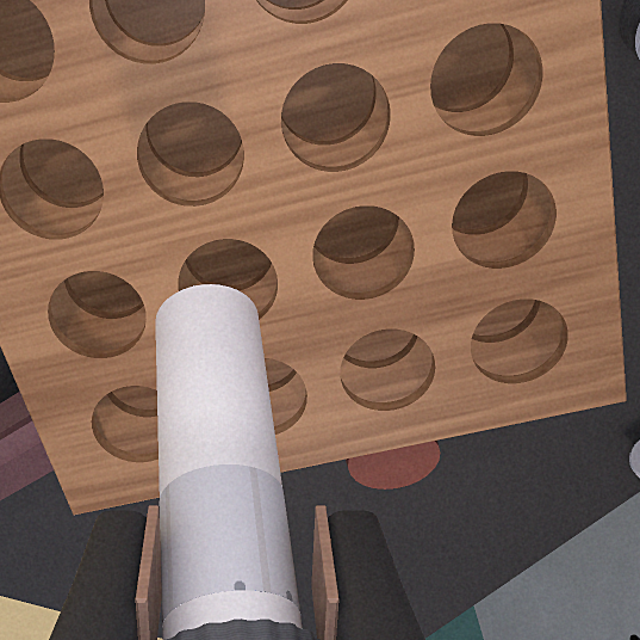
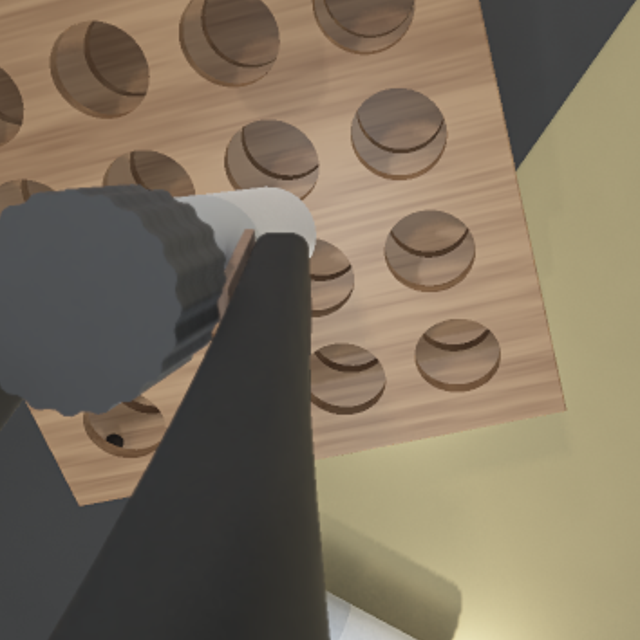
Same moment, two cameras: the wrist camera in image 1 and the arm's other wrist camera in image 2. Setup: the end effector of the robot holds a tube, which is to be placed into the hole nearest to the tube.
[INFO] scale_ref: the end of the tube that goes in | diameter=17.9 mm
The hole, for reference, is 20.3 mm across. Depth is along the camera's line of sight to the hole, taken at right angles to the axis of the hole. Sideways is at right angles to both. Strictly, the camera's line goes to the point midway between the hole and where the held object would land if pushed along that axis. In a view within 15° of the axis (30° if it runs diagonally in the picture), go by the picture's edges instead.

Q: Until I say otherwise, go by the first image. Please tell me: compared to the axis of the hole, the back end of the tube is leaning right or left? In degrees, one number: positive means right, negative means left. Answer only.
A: 6
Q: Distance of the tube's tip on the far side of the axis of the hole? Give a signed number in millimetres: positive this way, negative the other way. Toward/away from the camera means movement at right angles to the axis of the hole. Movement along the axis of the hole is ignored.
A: -5.0
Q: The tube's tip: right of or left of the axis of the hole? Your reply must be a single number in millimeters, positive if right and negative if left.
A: -3.7
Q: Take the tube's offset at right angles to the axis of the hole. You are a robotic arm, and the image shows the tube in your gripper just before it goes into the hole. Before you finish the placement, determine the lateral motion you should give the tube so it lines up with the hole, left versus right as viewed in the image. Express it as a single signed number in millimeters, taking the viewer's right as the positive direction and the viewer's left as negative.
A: +3.7 mm
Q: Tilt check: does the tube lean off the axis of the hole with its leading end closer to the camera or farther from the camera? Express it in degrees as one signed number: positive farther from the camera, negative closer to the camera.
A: -19
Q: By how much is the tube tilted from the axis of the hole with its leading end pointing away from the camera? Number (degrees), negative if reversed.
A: -19
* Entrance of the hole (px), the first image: (227, 285)
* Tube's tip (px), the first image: (206, 317)
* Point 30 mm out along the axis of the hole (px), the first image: (226, 360)
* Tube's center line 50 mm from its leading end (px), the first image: (228, 587)
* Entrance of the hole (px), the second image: (271, 165)
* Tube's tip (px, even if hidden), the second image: (270, 234)
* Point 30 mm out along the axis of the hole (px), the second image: (243, 221)
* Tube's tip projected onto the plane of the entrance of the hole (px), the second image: (289, 188)
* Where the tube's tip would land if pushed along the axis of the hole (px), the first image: (210, 261)
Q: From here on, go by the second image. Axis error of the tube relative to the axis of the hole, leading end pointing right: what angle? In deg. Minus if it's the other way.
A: 12
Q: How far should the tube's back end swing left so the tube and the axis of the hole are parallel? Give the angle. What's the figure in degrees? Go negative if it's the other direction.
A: -12
